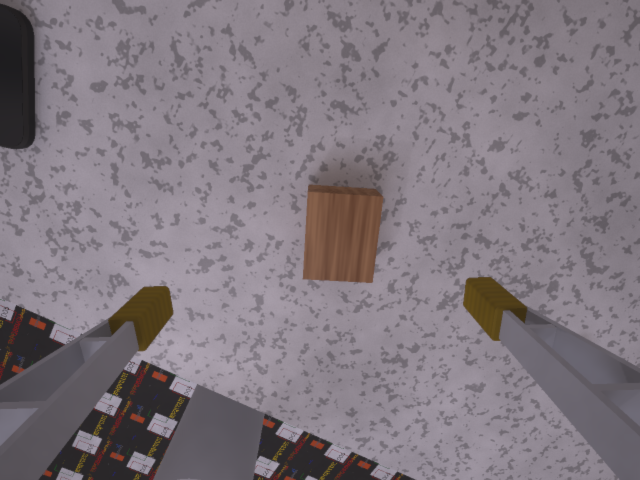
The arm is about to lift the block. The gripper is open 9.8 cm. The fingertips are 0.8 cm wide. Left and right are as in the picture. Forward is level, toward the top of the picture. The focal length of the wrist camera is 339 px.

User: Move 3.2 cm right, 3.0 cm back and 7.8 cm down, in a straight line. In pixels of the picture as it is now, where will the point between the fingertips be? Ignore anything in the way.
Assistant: (371, 279)

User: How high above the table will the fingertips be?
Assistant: 4.4 cm

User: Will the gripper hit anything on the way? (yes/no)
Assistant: no

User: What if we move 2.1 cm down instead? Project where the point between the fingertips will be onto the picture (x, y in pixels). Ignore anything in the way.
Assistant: (317, 271)

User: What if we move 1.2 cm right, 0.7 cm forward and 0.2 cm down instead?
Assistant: (355, 274)

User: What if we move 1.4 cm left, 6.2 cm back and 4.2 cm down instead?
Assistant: (289, 367)

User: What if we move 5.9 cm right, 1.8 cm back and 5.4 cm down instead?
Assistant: (433, 277)

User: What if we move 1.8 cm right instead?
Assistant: (371, 295)

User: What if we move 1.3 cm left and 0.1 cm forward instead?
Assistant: (279, 293)

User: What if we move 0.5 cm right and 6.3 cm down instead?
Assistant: (326, 239)

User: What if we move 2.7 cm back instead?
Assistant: (318, 363)
